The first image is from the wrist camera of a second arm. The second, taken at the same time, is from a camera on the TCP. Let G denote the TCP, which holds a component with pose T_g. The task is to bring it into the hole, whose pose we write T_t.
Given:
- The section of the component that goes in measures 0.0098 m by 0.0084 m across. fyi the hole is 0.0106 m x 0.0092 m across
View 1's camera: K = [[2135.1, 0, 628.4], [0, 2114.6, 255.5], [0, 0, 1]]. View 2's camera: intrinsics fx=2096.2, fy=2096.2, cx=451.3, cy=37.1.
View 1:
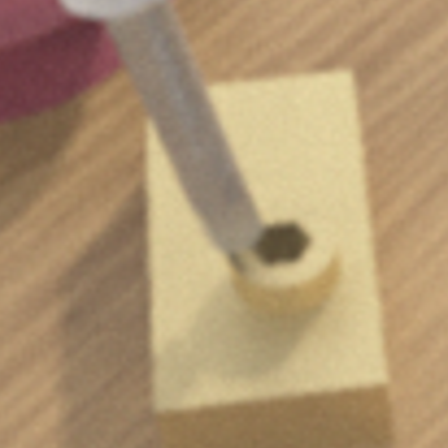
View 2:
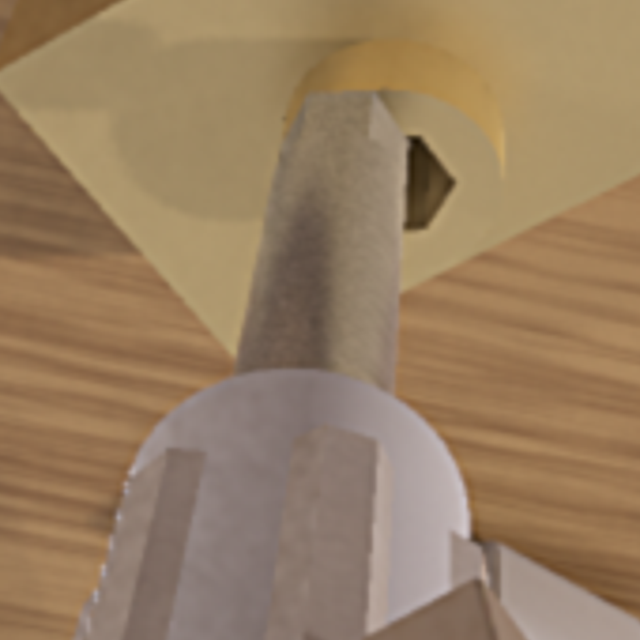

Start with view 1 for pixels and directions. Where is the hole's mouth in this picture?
[281, 243]

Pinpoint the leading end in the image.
[236, 236]

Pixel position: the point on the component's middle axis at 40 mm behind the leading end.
[153, 47]

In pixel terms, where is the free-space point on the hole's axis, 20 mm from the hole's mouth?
[266, 161]

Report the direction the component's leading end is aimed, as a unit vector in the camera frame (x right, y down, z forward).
[0.18, 0.70, 0.69]

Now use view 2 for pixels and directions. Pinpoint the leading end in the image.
[344, 139]

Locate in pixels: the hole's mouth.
[390, 184]

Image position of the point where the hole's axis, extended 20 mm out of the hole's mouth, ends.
[378, 347]

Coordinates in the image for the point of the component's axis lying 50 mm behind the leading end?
[300, 486]

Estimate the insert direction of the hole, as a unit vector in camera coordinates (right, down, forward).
[0.02, -0.52, 0.85]

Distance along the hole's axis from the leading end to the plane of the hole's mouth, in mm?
3 mm

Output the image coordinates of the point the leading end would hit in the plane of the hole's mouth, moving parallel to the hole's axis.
[346, 121]

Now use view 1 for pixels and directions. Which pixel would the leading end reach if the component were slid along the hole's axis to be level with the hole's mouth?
[238, 246]

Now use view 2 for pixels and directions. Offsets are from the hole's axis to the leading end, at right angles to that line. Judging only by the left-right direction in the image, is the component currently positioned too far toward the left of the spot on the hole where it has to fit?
Yes

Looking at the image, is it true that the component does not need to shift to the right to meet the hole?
No

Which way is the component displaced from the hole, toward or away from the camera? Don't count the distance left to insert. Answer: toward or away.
toward

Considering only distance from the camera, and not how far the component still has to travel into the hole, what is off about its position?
It is too close to the camera

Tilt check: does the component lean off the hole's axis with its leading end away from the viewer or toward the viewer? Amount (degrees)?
Away, 12.1°

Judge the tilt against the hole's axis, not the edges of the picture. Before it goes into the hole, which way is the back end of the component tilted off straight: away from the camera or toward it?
The back end is tilted 12.1° toward the camera.
